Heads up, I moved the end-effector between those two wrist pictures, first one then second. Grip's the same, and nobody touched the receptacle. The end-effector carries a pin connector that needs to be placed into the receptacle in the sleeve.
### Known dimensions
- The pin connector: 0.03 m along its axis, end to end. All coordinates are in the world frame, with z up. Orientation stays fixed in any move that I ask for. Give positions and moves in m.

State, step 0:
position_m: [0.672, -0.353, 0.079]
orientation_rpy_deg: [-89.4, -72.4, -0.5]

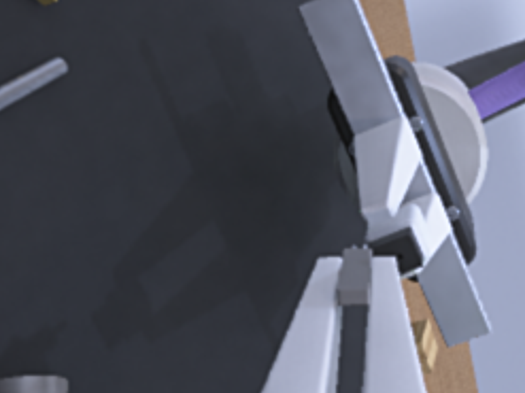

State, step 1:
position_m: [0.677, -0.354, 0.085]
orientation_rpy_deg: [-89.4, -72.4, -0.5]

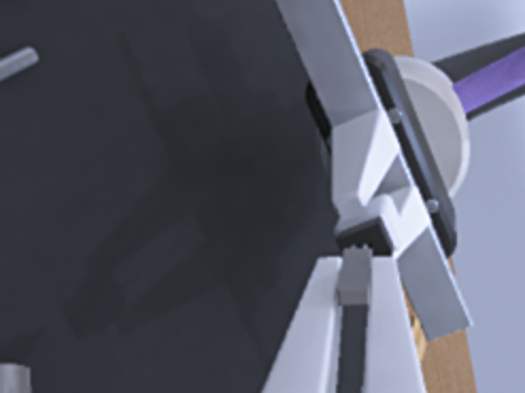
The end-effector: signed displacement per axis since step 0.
[0.005, -0.001, 0.006]
